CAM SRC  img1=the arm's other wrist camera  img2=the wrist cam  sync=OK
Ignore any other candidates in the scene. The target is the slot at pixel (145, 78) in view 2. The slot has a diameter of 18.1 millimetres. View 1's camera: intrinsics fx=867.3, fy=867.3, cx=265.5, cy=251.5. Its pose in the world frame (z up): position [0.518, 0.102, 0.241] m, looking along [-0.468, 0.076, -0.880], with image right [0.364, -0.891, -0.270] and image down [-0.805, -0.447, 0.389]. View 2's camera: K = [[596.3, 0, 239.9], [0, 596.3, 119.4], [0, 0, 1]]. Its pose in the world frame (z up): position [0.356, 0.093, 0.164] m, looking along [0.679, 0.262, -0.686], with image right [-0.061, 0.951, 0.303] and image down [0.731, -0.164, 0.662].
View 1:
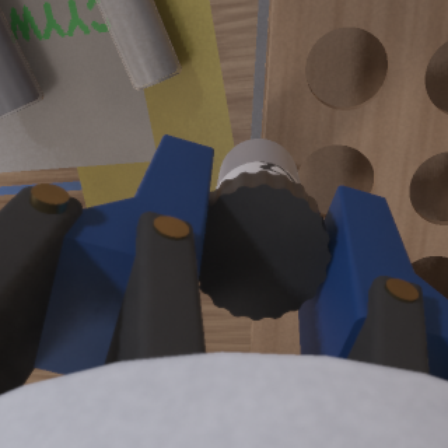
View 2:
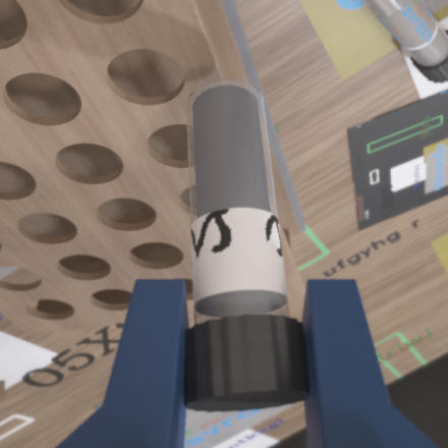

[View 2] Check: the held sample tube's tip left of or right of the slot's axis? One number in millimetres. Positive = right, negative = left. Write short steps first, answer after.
Tip at (224, 99), slot at (145, 78)
Gap along the axis ≈ 8.5 mm
Pushed straight in, it lands at (224, 73)
Its miss has a component of 78.1 px right
Scale that way ≈ 4.35 px/mm
Offset = 78.1 / 4.35 = 18.0 mm
So: 18.0
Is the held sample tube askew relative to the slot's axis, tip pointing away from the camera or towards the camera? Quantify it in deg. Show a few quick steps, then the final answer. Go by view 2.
If it were straight, the held sample tube would be seen about 46° from end-on
It's seen about 55° from end-on
Its rear end leans 55 - 46 = 9° away from the camera, so its tip points towards the camera
So: towards, 9°
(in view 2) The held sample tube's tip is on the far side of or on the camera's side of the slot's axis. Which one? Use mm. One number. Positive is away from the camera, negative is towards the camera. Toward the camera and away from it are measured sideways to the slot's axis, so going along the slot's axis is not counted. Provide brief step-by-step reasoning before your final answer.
View 2: tip at (224, 99), slot at (145, 78)
View 1: tip at (258, 176), slot at (335, 182)
Let g be the gap along the axis, d the offset away from view 2's camera, and s the offset to the right in view 2
s ≈ 18.0 mm
In view 2 it looks 2.8 mm out along the axis: 0.7 g + 0.71 d - 0.07 s = 2.8
In view 1 it looks -5.0 mm out along the axis: 0.36 g - 0.75 d - 0.56 s = -5.0
Solving: g = 8.5 mm, d = -2.7 mm
So: -2.7
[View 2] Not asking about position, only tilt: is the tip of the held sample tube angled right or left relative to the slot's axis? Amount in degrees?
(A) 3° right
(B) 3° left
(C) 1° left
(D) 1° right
B
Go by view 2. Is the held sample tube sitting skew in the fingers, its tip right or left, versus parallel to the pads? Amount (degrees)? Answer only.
left, 4°
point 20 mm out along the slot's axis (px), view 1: (343, 216)
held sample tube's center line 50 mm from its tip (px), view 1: (259, 234)
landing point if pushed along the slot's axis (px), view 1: (258, 164)
